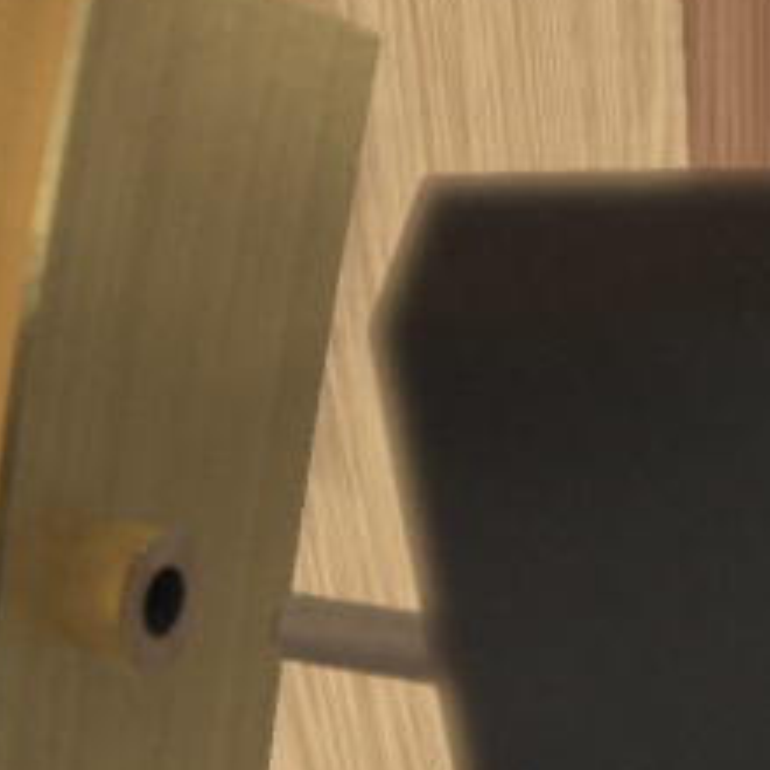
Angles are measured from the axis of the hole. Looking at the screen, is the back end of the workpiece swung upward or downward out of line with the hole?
upward
